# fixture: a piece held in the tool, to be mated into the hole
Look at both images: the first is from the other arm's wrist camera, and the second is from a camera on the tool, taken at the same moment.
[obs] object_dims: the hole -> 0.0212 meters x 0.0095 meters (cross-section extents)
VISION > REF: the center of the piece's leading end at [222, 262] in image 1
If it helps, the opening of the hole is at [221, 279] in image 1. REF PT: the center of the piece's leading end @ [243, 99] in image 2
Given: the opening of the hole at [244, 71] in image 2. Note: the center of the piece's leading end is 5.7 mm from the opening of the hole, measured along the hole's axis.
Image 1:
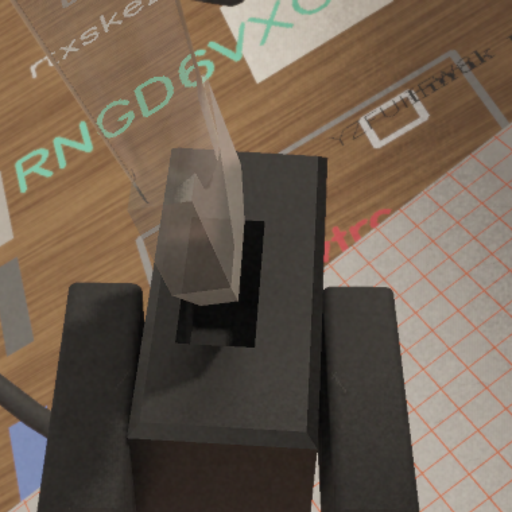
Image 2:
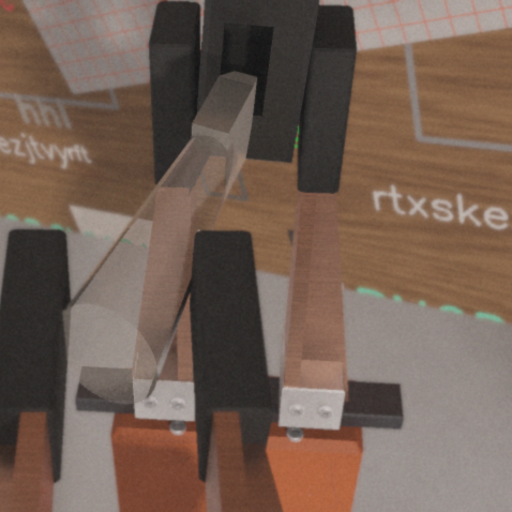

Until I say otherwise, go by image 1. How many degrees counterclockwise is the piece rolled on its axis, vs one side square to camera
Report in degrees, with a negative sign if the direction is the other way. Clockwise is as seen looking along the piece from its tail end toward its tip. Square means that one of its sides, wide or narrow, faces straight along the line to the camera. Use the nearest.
-22

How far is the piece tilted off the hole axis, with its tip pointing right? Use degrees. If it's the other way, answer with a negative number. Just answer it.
+16

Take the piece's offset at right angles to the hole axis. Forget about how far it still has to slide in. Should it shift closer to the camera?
No

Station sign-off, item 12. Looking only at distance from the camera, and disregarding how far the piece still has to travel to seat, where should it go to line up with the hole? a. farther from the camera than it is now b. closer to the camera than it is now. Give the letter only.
a

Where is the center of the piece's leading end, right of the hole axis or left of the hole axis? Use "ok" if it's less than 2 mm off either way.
ok

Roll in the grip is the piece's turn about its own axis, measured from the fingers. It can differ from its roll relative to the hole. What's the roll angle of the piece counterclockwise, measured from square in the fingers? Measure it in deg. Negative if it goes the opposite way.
+1

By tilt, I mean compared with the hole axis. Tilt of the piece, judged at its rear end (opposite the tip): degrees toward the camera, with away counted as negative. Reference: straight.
2°

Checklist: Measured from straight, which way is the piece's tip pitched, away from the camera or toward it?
The tip is pitched 2° away from the camera.

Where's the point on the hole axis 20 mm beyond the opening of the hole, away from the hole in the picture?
[221, 156]

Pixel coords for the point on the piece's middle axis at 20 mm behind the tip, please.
[168, 142]

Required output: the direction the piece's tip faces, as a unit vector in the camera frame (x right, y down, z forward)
[0.24, 0.55, 0.80]

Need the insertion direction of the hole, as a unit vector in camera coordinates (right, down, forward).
[-0.04, 0.61, 0.79]

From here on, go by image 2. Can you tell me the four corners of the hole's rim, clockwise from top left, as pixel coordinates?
[224, 22], [274, 26], [262, 116], [216, 112]

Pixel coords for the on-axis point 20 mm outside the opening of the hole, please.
[239, 135]

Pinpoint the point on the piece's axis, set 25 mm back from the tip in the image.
[198, 183]

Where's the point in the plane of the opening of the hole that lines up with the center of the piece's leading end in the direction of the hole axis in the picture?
[244, 81]

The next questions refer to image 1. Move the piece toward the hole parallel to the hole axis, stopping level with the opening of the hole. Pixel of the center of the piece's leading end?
[223, 294]
